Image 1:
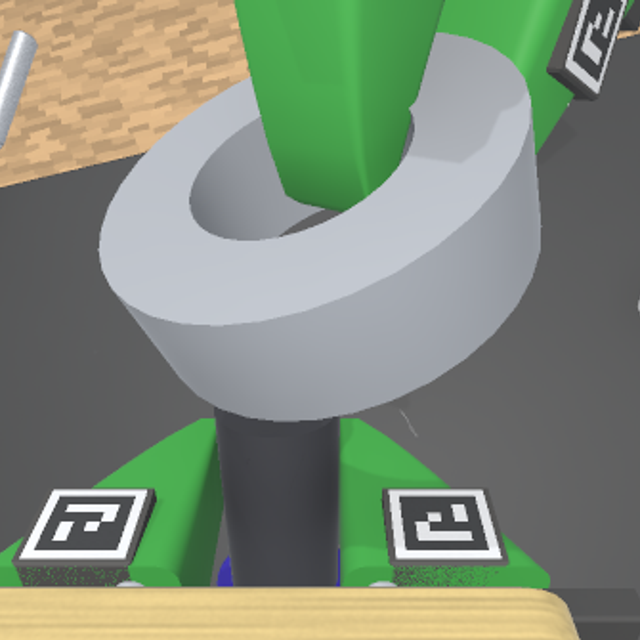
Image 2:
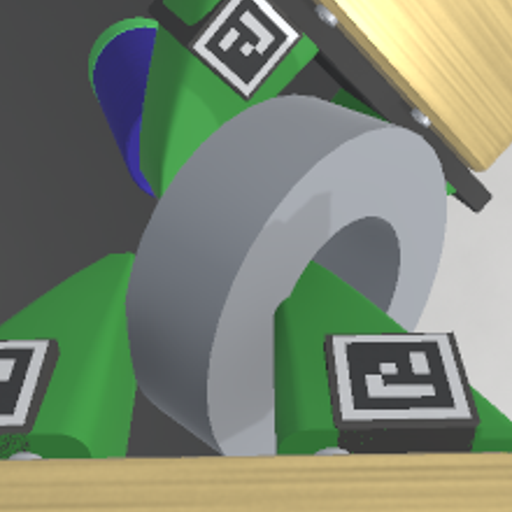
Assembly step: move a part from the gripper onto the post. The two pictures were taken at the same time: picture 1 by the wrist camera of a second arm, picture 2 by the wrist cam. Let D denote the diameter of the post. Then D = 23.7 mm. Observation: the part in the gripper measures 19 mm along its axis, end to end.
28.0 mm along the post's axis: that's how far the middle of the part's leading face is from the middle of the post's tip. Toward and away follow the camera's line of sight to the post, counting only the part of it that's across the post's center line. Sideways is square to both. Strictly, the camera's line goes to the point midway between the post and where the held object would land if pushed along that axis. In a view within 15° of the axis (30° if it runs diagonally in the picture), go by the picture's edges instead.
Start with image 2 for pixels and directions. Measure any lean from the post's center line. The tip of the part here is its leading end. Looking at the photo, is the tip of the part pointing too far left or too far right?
It's pointing too far left.
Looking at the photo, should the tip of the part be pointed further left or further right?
It should be pointed further right.
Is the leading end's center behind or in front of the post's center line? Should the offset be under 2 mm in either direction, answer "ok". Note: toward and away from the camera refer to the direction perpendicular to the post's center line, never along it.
in front
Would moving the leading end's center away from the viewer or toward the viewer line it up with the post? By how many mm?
12.6 mm away
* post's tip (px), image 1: (277,404)
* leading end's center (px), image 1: (339,266)
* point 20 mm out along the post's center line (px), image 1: (272,302)
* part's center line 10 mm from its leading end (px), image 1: (318,213)
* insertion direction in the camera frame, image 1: [0.00, 0.84, 0.55]
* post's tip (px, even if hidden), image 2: (234,237)
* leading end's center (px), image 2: (258,265)
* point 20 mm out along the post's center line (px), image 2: (264,290)
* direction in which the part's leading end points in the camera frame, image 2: [-0.72, -0.41, 0.56]
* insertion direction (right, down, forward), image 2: [-0.31, -0.58, 0.76]
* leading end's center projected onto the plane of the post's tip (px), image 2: (215,191)
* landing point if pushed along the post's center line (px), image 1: (337,419)
